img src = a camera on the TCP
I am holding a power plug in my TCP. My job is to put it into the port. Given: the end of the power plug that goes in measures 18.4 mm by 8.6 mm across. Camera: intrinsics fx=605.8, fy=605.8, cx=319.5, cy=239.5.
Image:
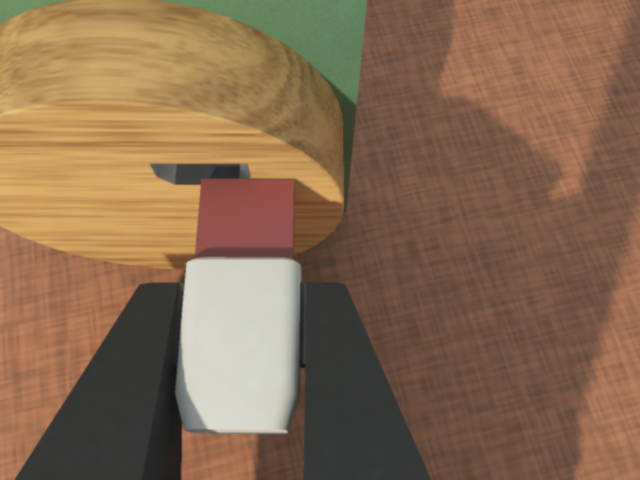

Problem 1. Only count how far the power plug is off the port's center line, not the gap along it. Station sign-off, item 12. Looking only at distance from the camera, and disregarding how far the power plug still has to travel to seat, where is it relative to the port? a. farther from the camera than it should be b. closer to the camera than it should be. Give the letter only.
a
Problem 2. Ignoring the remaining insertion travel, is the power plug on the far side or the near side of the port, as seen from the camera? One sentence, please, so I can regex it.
It is on the far side.
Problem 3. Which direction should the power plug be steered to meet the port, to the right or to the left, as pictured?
It should be steered to the left.
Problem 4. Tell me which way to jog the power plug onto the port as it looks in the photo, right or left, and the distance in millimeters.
Left, 10 millimeters
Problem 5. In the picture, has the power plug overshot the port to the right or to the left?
It has overshot to the right.
